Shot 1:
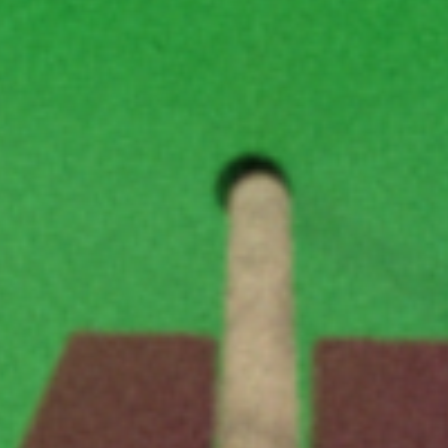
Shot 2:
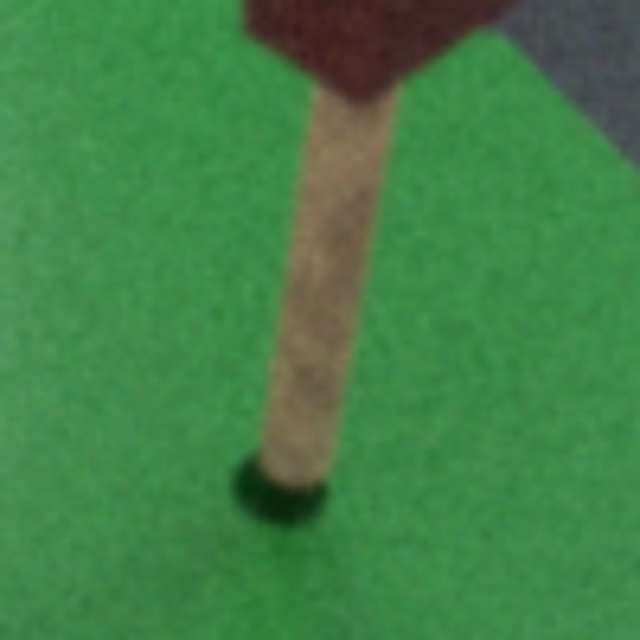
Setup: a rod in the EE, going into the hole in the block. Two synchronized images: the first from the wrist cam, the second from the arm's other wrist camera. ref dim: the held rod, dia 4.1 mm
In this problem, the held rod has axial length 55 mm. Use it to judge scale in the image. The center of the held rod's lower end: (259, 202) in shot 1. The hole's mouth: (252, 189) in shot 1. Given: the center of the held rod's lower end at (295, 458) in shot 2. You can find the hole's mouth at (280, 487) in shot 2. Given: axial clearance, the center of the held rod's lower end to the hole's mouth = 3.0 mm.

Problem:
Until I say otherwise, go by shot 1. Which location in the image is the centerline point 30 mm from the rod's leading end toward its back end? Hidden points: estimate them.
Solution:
(259, 412)
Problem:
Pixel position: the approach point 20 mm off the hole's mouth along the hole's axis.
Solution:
(248, 310)
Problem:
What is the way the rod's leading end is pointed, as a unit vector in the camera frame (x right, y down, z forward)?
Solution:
[0.00, -0.18, 0.98]
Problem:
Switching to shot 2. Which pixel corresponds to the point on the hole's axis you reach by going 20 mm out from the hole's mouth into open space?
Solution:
(316, 244)
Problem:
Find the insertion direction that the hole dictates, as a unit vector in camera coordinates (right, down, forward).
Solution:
[0.00, 0.78, 0.63]
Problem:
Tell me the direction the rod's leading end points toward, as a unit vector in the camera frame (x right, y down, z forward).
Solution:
[-0.01, 0.77, 0.63]
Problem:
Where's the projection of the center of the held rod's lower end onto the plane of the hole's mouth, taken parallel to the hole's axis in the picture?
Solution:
(289, 491)
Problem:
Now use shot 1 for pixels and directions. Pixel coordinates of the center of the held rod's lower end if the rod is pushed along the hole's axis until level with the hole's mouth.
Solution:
(260, 187)
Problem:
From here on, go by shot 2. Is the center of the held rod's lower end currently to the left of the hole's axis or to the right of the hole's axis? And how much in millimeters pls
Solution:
right, 0.6 mm
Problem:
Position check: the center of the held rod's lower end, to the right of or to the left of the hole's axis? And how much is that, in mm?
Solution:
right, 0.6 mm
